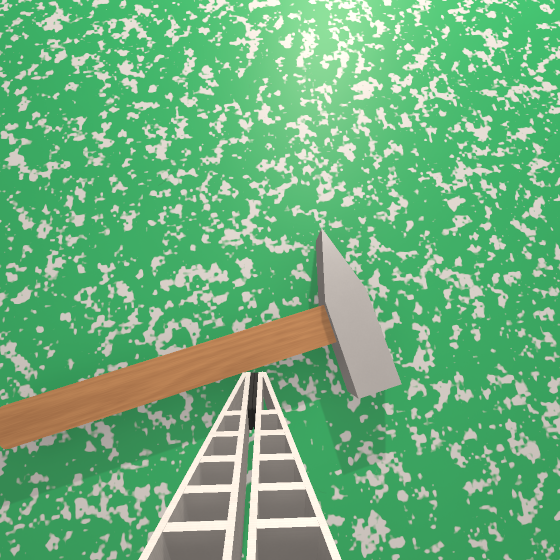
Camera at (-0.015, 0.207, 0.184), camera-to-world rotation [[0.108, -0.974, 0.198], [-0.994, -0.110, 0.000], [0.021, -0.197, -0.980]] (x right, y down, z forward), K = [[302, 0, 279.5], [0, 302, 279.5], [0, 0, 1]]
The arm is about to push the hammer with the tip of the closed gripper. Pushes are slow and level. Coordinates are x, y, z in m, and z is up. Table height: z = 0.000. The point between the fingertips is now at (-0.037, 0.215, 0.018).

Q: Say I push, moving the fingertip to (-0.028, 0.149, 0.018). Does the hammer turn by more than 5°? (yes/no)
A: yes

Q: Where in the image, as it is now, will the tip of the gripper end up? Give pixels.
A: (380, 378)
